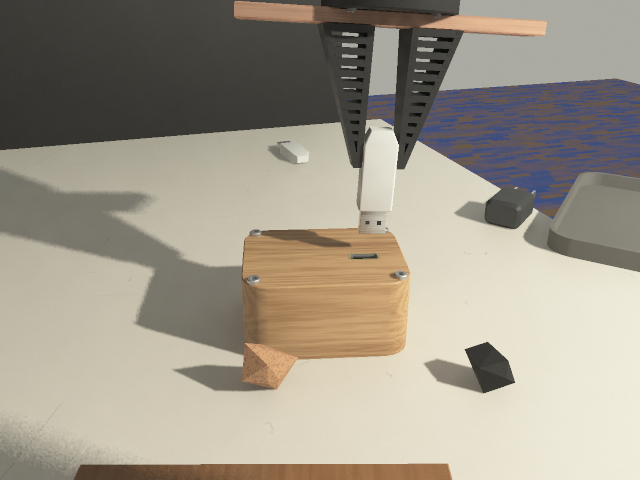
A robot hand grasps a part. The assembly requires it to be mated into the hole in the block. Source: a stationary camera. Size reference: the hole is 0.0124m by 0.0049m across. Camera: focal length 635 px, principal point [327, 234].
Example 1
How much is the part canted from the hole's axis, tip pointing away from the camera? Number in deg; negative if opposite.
0.4

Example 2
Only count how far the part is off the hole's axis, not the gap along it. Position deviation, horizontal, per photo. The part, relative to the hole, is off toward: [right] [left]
Right

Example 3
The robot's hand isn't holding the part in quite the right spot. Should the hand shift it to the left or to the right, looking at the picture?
It should shift it to the left.

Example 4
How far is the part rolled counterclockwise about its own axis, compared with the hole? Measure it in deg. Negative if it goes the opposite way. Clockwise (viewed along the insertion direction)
0.0

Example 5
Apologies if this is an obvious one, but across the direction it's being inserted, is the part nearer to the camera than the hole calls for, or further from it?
further

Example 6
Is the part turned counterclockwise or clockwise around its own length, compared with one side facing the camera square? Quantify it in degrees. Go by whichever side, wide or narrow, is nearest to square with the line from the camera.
counterclockwise, 10.8°
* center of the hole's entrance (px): [363, 256]
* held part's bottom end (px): [371, 232]
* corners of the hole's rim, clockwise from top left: [349, 254], [376, 253], [378, 258], [351, 259]
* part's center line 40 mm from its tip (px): [379, 148]
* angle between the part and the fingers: 8.3°
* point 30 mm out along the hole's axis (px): [366, 195]
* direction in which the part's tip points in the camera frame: [-0.06, 0.90, 0.42]
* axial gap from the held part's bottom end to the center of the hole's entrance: 10.7 mm
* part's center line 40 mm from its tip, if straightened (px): [374, 147]
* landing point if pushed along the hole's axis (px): [370, 253]
